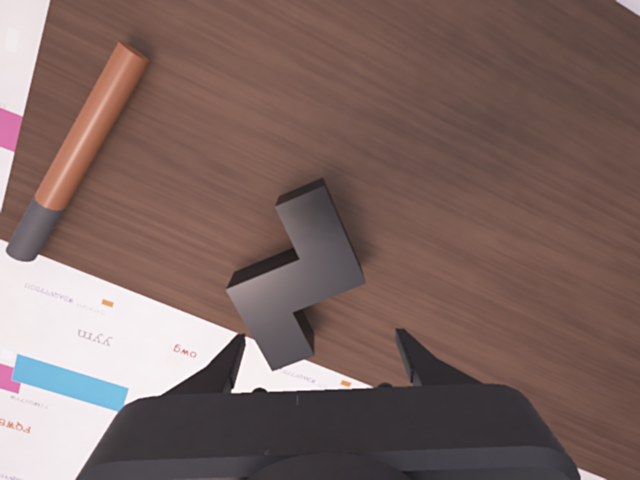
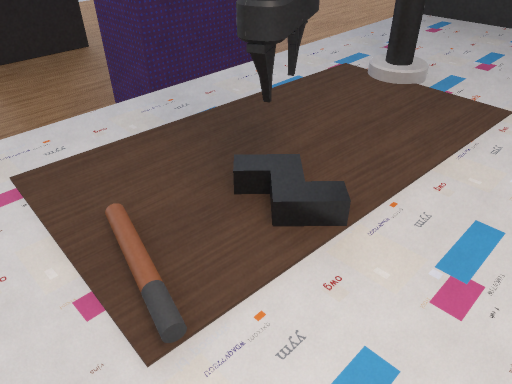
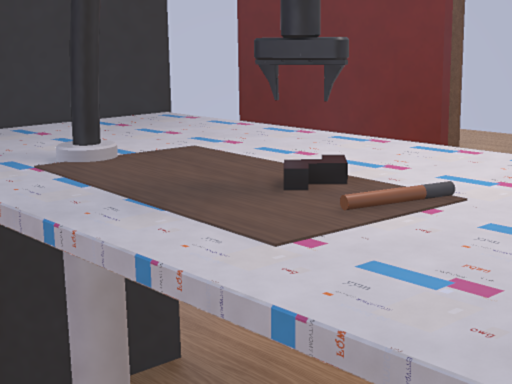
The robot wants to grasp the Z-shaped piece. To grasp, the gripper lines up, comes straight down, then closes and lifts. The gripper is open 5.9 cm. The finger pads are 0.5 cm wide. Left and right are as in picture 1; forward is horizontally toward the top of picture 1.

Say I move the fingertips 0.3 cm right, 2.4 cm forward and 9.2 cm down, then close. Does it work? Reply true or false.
true

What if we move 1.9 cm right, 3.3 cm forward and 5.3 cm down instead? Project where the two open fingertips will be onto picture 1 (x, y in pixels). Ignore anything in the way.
(296, 219) and (415, 215)

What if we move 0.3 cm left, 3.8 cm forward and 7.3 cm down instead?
(257, 202) and (366, 198)
